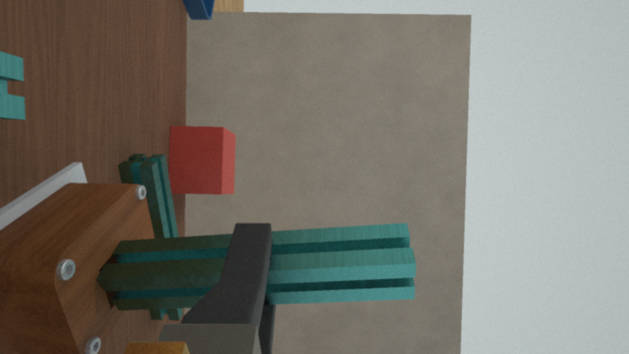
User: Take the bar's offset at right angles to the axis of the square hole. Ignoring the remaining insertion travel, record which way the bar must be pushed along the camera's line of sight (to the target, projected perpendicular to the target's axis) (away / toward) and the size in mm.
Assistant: Away, 2 mm
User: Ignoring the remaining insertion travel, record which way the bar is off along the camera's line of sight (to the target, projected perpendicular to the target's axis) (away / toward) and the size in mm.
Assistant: Toward, 2 mm
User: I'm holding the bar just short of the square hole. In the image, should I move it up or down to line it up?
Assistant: up
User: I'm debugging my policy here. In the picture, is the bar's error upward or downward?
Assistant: Downward
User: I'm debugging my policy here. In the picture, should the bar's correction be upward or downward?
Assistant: Upward
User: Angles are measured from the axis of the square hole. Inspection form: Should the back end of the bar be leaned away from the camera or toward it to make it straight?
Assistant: The back end should be leaned 7° away from the camera.
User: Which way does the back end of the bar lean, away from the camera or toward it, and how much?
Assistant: Toward the camera, 7 degrees.
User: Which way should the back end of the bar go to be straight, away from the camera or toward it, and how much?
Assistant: Away from the camera, 7 degrees.
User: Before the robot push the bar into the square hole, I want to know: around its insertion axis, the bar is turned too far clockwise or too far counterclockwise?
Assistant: Too far counterclockwise
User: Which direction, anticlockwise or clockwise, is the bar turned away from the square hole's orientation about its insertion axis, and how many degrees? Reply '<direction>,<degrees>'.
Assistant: anticlockwise,11
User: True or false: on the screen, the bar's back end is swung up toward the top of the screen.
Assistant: True
